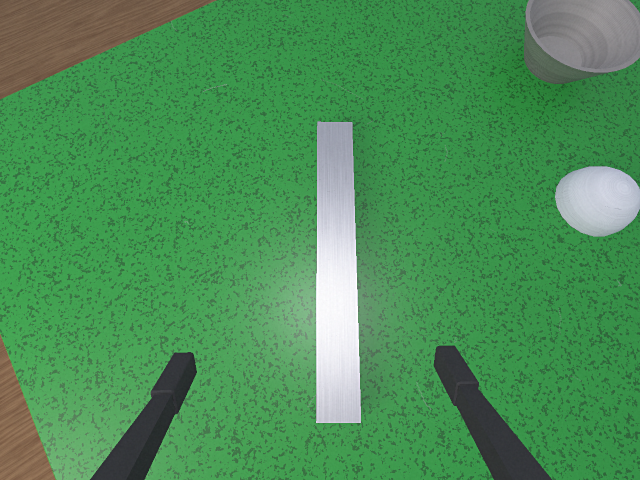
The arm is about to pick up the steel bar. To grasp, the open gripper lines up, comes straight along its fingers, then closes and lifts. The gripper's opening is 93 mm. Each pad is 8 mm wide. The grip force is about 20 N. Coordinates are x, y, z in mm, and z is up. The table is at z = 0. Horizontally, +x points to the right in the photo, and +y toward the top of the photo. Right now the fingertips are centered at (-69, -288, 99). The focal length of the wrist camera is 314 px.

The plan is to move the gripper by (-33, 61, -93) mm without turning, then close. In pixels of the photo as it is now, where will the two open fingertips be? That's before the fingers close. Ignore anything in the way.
(205, 257) and (334, 255)

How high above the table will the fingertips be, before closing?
6 mm

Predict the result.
A finger hits the steel bar on the way in.

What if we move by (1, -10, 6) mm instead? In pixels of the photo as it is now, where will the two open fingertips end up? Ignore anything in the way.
(191, 392) and (446, 385)

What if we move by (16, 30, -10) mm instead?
(248, 288) and (455, 283)

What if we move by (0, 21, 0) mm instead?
(201, 307) and (429, 301)

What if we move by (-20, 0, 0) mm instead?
(143, 362) and (383, 356)
